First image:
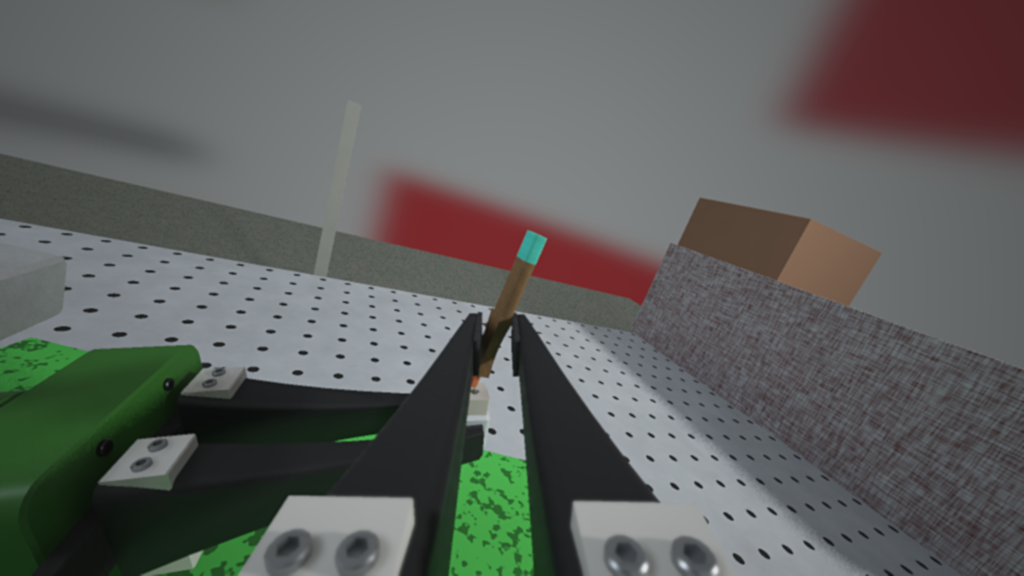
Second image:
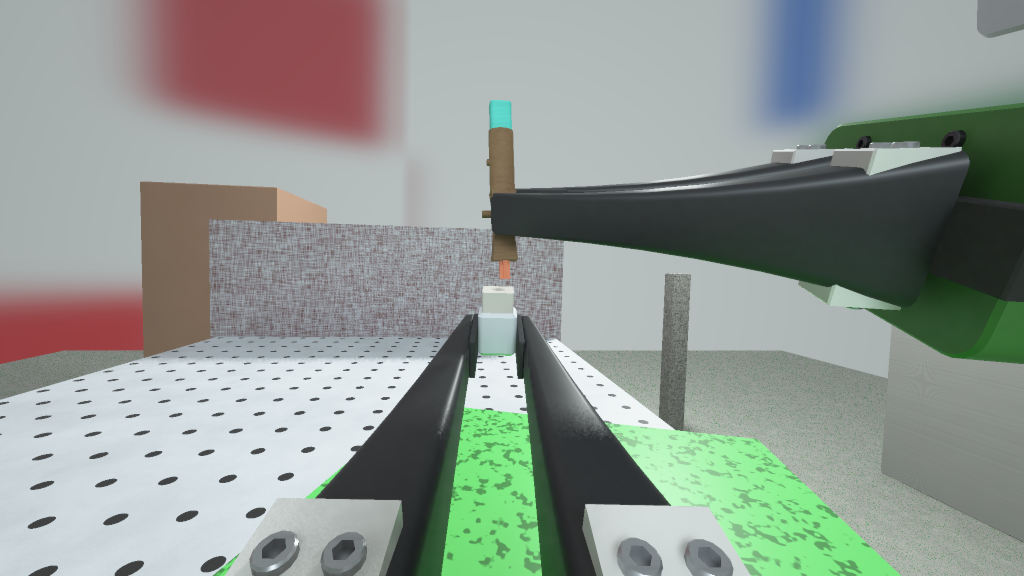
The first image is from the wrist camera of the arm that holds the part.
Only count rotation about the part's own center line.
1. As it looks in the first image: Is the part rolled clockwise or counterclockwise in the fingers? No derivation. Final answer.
Counterclockwise
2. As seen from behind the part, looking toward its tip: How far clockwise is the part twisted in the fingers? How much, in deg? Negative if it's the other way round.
-25
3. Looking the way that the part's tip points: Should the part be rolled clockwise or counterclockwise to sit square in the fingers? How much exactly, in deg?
25° clockwise
